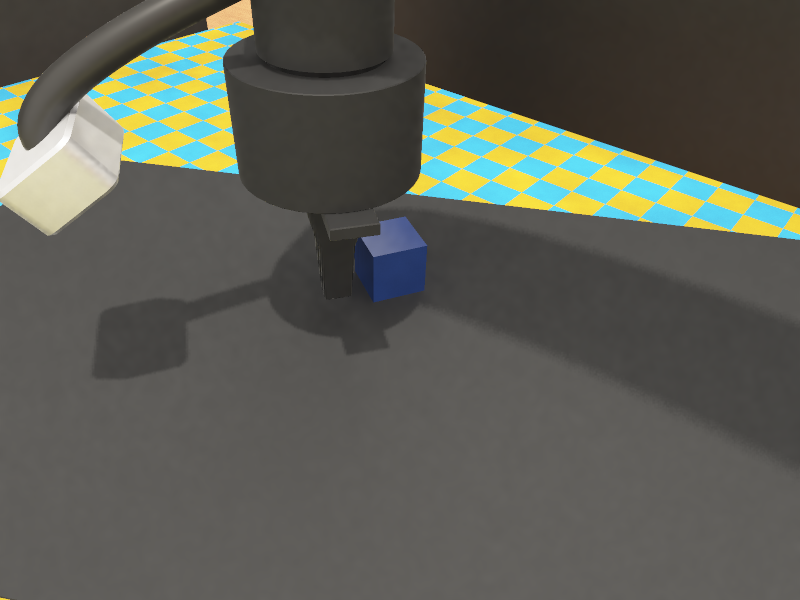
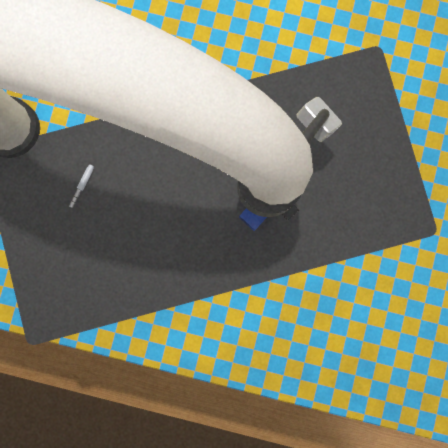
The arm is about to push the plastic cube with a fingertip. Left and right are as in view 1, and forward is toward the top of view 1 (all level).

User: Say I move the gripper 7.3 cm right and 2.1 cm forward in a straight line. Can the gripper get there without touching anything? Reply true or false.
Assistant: false
